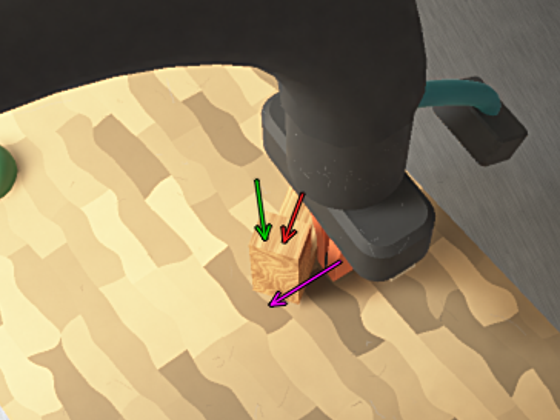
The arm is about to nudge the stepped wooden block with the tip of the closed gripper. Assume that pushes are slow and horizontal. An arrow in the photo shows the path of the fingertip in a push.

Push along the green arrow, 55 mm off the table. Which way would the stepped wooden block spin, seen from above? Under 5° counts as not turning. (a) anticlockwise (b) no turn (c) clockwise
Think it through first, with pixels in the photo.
The push goes from (256, 180) to (265, 238).
In the photo, it goes mostly down.
The center of mass is at (289, 244). Projected to the push's height, it's at (288, 224).
The push's line passes left of the center of mass.
Pushing down, left of the center of mass, turns it counterclockwise.
Answer: a
